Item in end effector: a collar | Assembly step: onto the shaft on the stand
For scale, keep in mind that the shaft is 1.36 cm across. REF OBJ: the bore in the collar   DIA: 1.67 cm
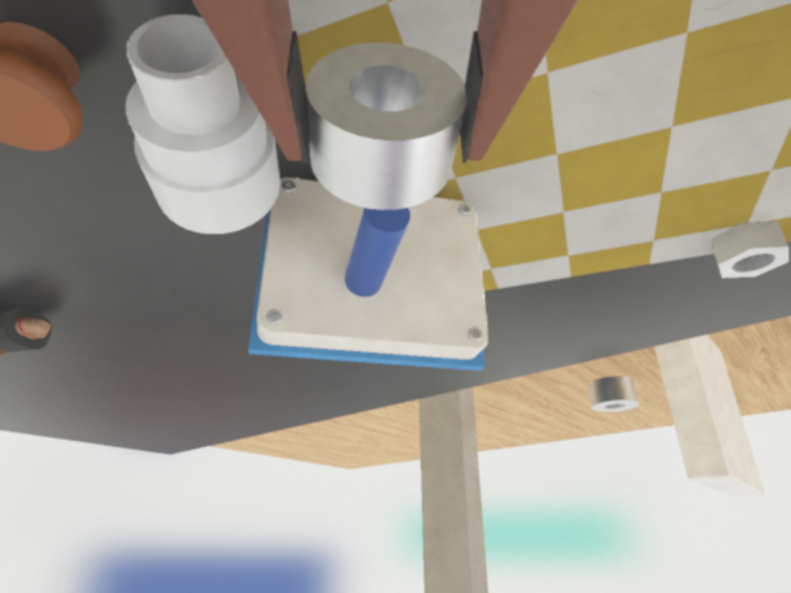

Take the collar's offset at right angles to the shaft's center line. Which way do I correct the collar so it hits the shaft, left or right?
right

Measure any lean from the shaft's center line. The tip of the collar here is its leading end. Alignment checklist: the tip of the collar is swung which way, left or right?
right

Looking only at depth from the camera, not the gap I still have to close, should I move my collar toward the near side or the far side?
Toward the near side.

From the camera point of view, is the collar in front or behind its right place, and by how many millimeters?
Behind, 1.9 mm

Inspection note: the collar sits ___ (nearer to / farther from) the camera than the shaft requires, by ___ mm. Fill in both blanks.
Farther from, 1.9 mm

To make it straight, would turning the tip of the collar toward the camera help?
No

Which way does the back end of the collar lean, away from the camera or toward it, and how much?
Away from the camera, 4.9 degrees.
